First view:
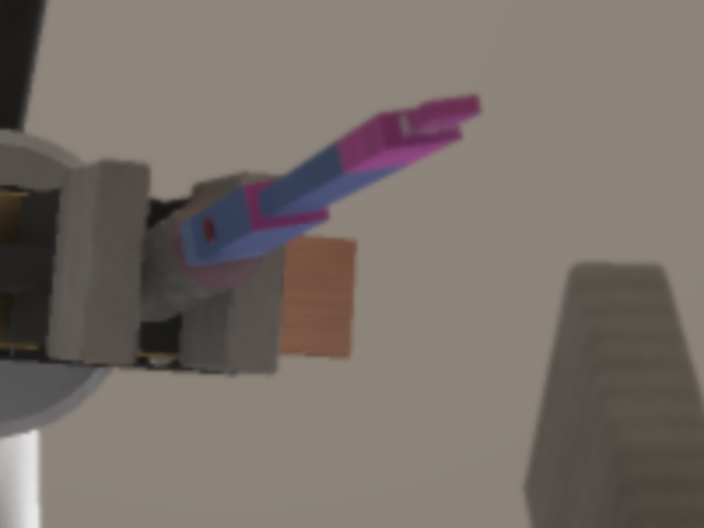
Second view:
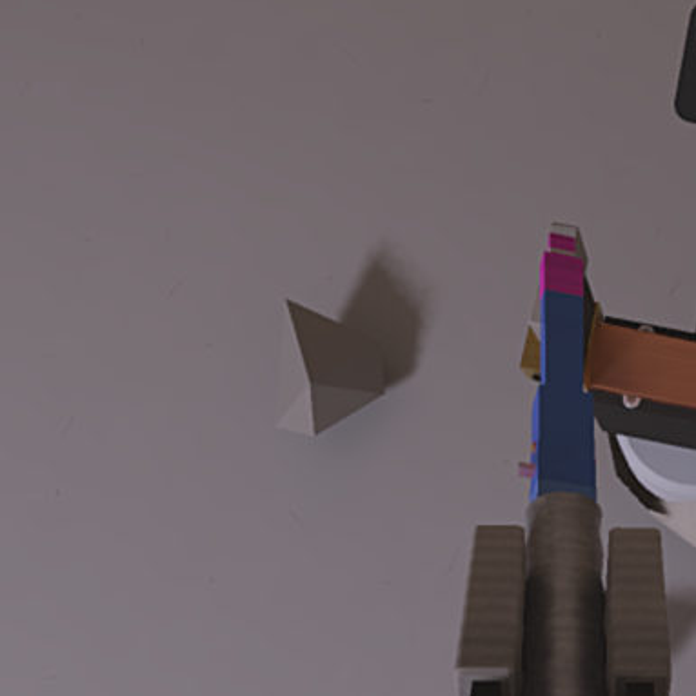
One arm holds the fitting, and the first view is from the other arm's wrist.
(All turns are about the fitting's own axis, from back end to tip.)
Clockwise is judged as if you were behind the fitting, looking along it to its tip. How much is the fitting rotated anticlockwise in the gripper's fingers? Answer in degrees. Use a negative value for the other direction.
-13

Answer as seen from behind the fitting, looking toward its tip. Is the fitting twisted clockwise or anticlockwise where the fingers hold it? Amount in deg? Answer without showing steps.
Clockwise, 13°

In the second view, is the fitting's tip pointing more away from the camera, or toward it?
Away
